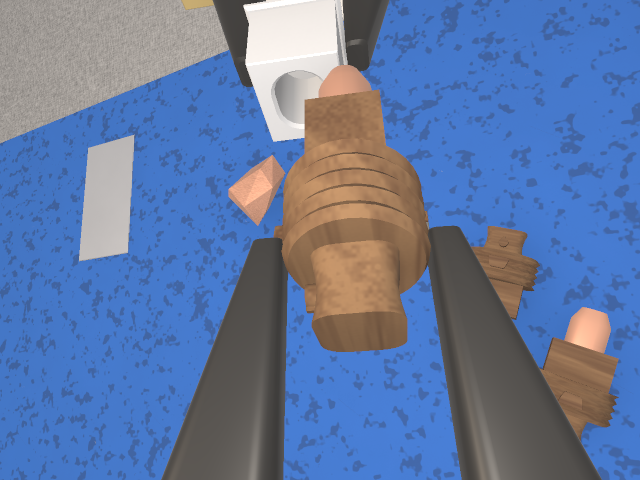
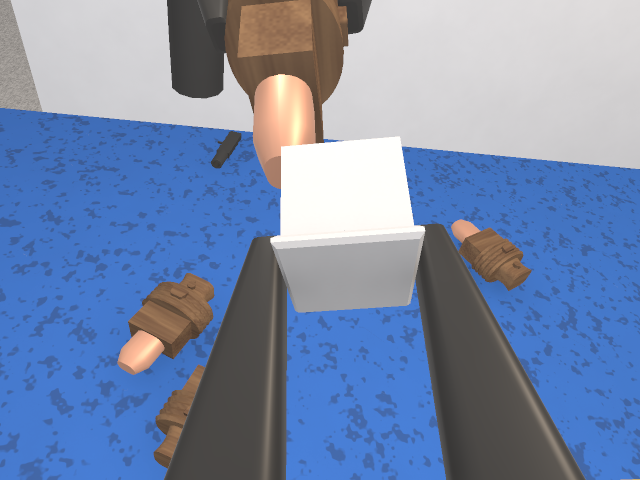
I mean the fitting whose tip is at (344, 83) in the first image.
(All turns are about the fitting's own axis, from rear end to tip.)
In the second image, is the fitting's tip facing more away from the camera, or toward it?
toward
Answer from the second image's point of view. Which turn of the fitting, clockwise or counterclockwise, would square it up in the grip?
counterclockwise
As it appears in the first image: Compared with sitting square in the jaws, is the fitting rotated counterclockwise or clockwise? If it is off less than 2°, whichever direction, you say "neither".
counterclockwise
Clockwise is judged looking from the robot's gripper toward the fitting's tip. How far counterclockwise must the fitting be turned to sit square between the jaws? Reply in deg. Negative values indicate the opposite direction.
-3
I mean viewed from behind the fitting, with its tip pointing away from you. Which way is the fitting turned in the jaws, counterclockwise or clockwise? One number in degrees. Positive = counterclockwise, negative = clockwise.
3
